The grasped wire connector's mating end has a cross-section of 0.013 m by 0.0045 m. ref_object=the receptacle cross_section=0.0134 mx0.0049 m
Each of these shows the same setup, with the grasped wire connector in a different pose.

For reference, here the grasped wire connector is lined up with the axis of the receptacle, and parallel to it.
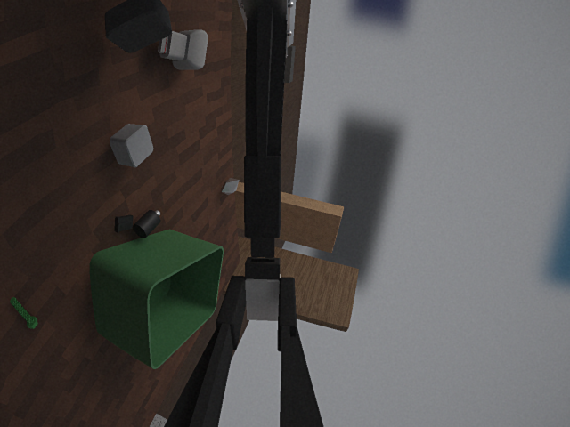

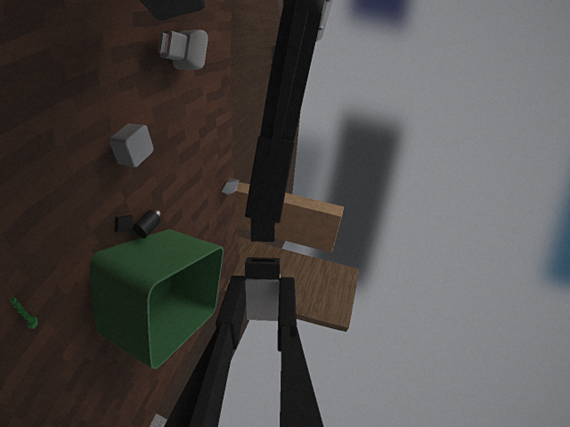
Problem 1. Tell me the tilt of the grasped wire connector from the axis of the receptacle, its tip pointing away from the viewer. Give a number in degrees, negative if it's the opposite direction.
0

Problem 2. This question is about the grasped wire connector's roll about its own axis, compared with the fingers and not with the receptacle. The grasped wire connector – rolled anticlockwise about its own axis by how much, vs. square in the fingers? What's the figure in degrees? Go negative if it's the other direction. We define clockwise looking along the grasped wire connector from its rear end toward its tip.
0

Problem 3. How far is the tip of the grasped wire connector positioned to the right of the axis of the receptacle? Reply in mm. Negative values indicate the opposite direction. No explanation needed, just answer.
0

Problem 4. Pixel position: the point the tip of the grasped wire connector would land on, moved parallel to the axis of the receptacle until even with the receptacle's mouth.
x=262, y=260

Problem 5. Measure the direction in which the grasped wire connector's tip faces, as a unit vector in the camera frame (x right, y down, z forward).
[-0.02, 0.98, 0.17]
